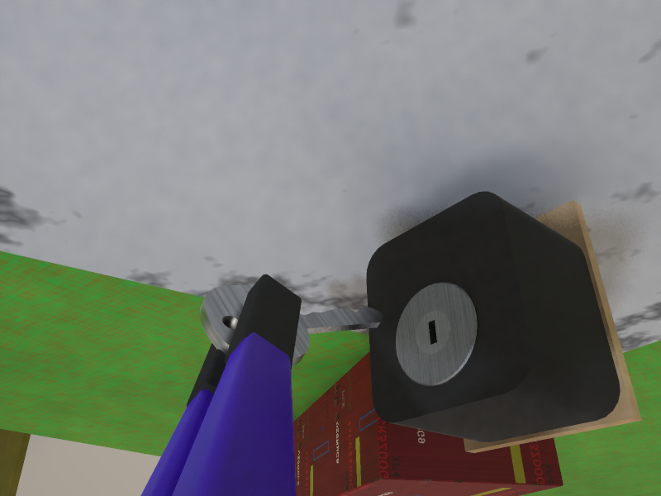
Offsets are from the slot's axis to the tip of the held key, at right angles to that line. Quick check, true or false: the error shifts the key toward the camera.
False
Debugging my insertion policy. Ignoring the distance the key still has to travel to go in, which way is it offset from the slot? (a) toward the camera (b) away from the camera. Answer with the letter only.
b
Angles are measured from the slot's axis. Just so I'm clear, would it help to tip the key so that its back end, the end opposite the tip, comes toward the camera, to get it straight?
No
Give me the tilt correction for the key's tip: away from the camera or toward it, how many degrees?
Toward the camera, 10°
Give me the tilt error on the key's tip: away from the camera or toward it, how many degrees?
Away from the camera, 10°
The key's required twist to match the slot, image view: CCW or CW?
CW
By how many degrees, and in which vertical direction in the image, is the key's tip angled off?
15° up
